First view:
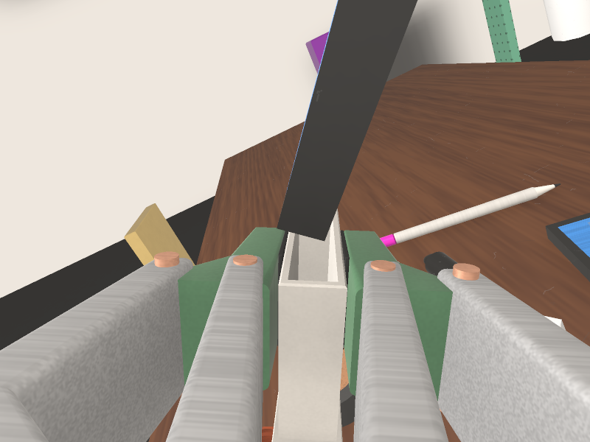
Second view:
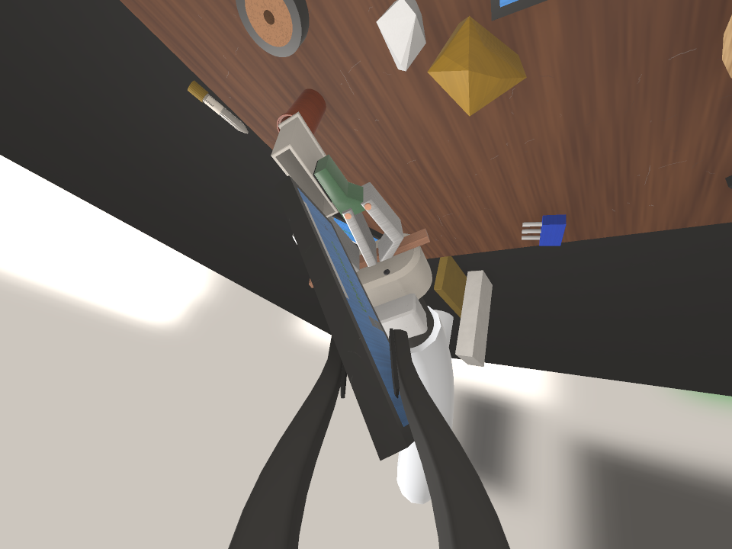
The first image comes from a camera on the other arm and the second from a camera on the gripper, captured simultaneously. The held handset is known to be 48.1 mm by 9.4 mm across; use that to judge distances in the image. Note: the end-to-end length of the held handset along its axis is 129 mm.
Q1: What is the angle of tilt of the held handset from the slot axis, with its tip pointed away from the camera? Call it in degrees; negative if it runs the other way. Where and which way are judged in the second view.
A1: -4
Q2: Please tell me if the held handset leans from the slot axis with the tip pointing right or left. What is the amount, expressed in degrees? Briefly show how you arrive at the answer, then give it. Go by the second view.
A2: Tip at (306, 206)
50 mm back along its center line: (336, 272)
If it were straight, that would be at (298, 268)
The difference has a component of 38.8 px right
At about 2.07 px/mm, that's 38.8 / 2.07 = 18.7 mm
Its rear end leans asin(18.7 / 50) = 22° that way, so its tip points left
Answer: 22 degrees left
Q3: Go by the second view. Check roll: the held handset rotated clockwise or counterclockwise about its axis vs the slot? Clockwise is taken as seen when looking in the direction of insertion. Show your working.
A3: Across its tip, its midline runs from (300, 210) to (313, 202)
Matched to the slot, that would run from (300, 210) to (313, 201)
So it's rolled about 2° clockwise
Answer: clockwise
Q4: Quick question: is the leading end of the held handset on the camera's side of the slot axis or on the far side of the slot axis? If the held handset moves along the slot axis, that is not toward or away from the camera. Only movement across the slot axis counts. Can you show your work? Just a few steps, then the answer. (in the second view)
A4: The second view: tip at (306, 206), slot at (308, 186)
The first view: tip at (312, 169), slot at (314, 233)
Let g be the gap along the axis, d the offset away from the second view's camera, and s the offset to the right in the second view
s ≈ 0.9 mm
In the second view it looks 11.1 mm out along the axis: 0.52 g + 0.85 d = 11.1
In the first view it looks 15.0 mm out along the axis: 0.92 g - 0.29 d - 0.27 s = 15.0
Solving: g = 17.3 mm, d = 2.5 mm
Answer: far side
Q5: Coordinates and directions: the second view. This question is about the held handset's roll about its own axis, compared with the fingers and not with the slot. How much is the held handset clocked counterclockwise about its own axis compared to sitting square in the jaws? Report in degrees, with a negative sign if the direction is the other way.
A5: 23
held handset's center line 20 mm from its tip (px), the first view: (337, 88)
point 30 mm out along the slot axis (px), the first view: (318, 113)
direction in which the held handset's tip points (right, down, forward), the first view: [-0.22, 0.74, 0.63]
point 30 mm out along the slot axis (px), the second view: (303, 215)
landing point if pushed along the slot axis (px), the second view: (309, 190)
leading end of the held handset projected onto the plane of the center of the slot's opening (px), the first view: (310, 236)
